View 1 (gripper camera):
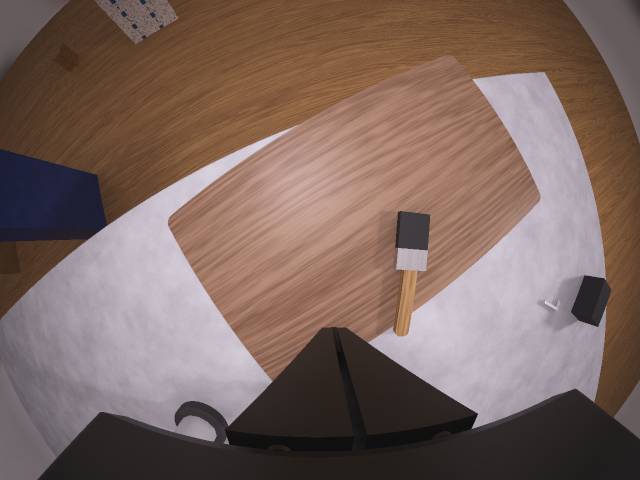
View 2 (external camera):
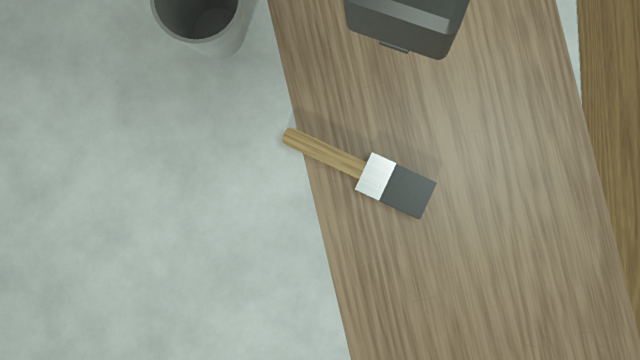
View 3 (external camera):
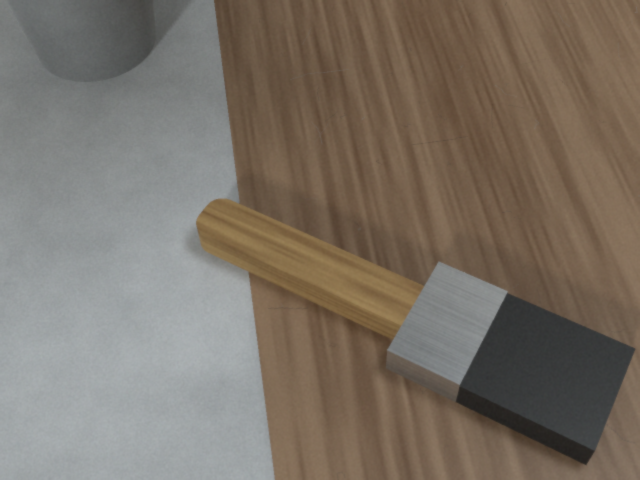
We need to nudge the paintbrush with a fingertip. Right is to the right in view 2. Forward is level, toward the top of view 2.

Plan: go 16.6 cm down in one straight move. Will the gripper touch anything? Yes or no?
No
